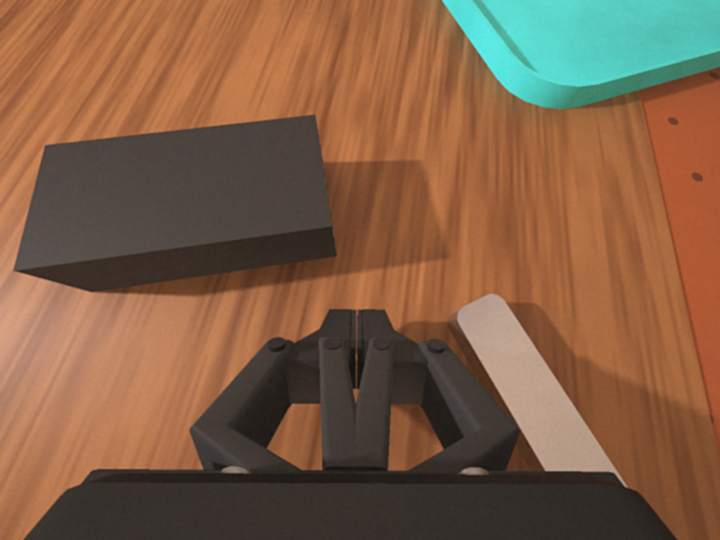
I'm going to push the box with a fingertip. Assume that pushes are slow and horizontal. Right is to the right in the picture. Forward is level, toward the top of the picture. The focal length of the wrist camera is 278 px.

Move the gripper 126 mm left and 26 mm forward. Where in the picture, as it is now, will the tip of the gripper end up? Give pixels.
[29, 259]

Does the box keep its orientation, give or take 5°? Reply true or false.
false

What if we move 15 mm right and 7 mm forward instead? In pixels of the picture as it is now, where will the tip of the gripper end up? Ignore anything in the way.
[397, 309]

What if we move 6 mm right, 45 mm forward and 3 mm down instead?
[371, 221]
